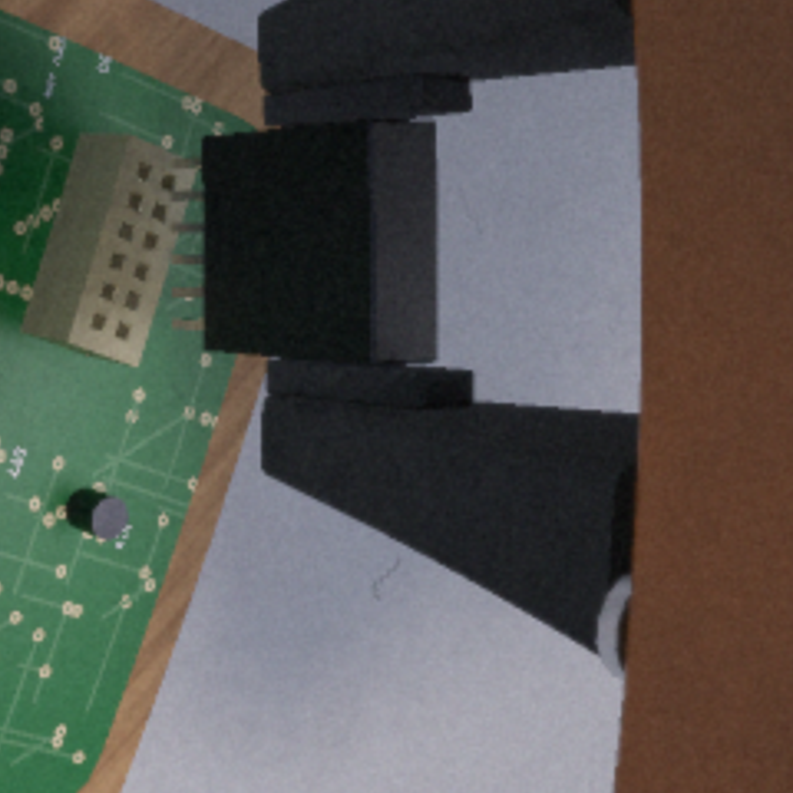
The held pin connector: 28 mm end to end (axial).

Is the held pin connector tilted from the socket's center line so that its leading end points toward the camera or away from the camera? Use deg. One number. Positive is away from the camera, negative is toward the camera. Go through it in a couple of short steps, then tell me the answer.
Leading end at [188, 243]
20 mm back along its center line: [334, 242]
If it were straight, that would be at [346, 261]
The difference has a component of 13.5 px toward the camera
At about 10.44 px/mm, that's 13.5 / 10.44 = 1.3 mm
Its back end leans asin(1.3 / 20) = 4° that way, so its leading end points away from the camera
Answer: 4

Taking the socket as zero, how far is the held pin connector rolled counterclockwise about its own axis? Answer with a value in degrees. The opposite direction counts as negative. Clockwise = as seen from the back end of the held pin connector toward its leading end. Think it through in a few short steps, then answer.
Across its leading end, its midline runs from [186, 159] to [188, 327]
Matched to the socket, that would run from [209, 164] to [166, 324]
So it's rolled about 19° counterclockwise
Answer: 19

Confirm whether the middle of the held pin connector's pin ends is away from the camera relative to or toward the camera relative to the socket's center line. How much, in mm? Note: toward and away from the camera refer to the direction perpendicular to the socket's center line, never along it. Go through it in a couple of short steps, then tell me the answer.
Leading end at [188, 243], socket at [134, 251]
Gap along the axis ≈ 2.7 mm
Pushed straight in, it lands at [169, 241]
Its miss has a component of 33.0 px away from the camera
Scale that way ≈ 9.98 px/mm
Offset = 33.0 / 9.98 = 3.3 mm
Answer: 3.3 mm away

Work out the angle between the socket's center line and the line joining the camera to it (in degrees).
34

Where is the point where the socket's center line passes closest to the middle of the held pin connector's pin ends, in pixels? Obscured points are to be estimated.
[153, 254]
